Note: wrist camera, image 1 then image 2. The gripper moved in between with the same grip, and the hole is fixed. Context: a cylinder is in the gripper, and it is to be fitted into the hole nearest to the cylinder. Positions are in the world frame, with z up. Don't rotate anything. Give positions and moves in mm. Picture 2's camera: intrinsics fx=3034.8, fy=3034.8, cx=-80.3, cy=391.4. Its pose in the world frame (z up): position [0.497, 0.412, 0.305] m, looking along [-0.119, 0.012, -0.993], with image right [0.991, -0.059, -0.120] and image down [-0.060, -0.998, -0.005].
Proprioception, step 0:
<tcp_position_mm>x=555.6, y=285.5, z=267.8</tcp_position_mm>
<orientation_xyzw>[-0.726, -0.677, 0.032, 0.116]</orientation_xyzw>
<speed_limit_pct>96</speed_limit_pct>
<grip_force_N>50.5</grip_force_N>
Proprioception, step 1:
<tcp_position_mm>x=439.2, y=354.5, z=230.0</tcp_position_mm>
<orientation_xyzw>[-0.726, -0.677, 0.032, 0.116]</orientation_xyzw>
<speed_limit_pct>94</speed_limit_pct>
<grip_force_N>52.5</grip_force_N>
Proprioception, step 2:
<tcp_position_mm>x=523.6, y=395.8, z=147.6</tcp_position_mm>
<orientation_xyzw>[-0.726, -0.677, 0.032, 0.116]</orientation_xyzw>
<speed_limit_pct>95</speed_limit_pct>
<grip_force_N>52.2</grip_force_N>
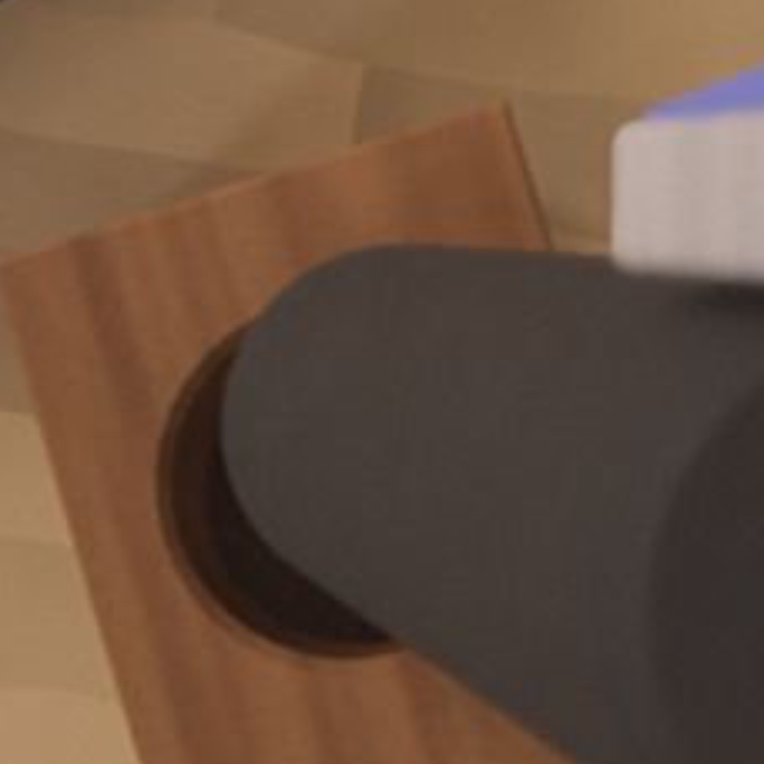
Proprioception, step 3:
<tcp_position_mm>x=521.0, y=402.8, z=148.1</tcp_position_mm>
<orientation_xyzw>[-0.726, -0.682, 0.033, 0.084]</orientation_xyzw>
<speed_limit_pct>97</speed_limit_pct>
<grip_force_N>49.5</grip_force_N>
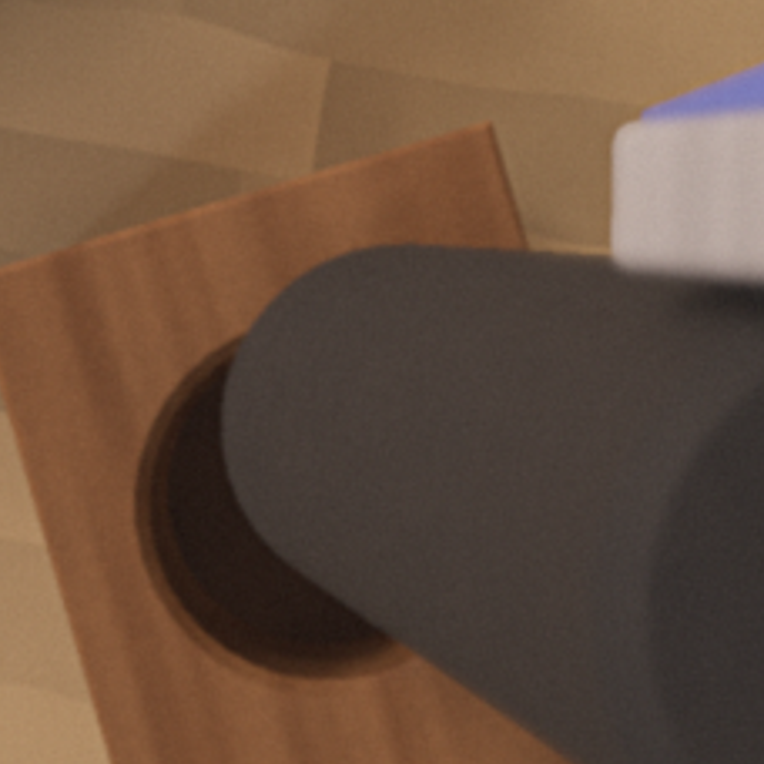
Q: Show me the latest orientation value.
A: [-0.726, -0.682, 0.033, 0.084]
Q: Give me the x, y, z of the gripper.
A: x=521.0, y=402.8, z=148.1
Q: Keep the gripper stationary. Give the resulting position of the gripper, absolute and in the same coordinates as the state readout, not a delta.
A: x=521.0, y=402.8, z=148.1
